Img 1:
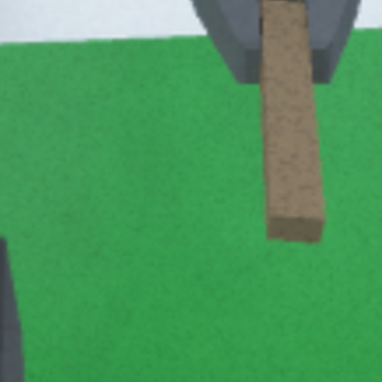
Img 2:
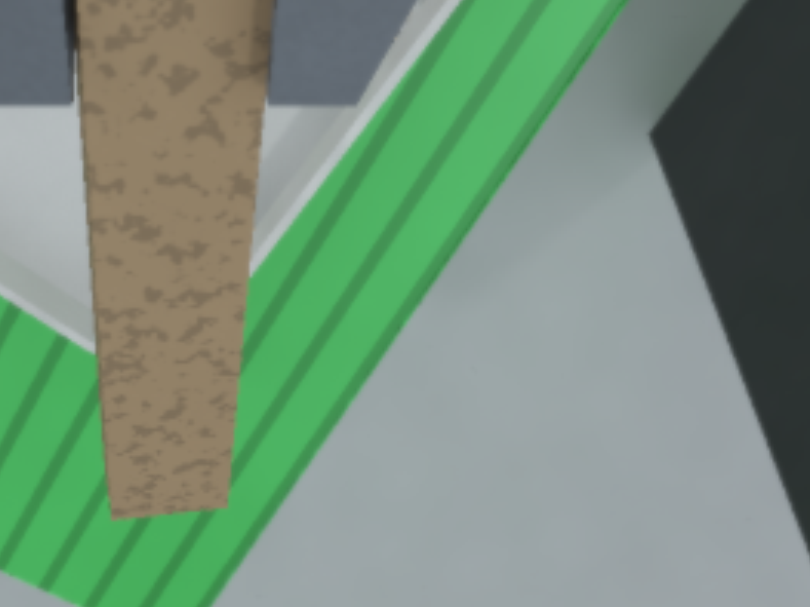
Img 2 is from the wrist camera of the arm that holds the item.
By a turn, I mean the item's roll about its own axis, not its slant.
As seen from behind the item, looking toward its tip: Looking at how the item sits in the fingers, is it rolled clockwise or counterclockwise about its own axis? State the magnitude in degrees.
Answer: Counterclockwise, 7 deg
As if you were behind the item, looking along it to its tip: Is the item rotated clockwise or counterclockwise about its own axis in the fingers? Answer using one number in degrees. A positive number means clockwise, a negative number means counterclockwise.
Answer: -7
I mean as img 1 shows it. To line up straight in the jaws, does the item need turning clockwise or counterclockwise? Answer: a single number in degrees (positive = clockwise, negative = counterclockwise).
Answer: -7
